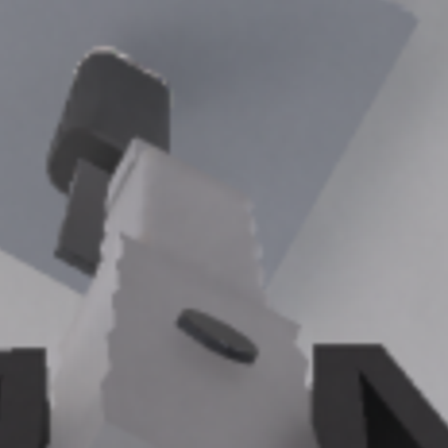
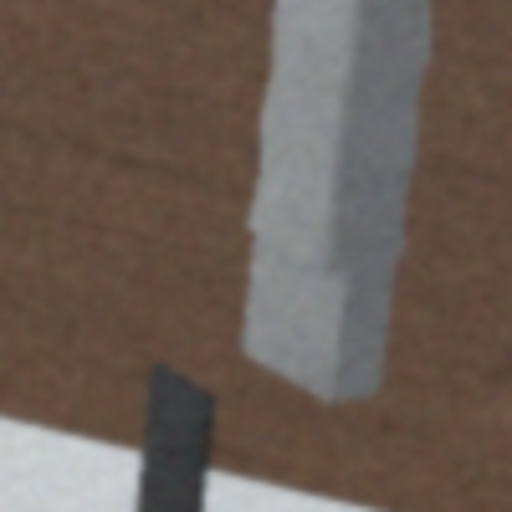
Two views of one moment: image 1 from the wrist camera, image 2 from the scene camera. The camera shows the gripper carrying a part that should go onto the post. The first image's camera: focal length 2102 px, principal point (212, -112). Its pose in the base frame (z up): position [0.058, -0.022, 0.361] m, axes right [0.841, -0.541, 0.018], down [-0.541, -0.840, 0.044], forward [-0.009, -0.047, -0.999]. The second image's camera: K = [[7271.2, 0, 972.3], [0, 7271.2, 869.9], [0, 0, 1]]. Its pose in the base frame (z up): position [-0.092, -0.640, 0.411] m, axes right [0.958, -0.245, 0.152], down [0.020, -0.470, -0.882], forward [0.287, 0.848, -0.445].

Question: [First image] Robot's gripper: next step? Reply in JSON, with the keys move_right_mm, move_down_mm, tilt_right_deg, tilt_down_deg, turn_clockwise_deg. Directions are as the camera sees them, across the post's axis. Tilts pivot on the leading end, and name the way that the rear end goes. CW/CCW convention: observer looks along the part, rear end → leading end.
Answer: {"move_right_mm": -8.6, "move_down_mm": 8.1, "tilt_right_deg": 0, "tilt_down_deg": 0, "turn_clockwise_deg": 2}
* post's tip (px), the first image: (91, 271)
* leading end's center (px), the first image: (178, 190)
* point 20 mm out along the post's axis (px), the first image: (83, 321)
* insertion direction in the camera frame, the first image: [-0.02, -0.04, 1.00]
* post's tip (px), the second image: (184, 379)
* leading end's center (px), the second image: (310, 373)
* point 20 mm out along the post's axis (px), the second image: (208, 169)
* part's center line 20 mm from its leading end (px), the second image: (335, 165)
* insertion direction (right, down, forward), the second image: [-0.15, 0.88, 0.45]
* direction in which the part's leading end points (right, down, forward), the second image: [-0.15, 0.88, 0.45]
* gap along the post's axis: 0.01 cm
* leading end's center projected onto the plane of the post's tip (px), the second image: (309, 374)
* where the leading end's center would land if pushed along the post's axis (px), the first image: (178, 190)
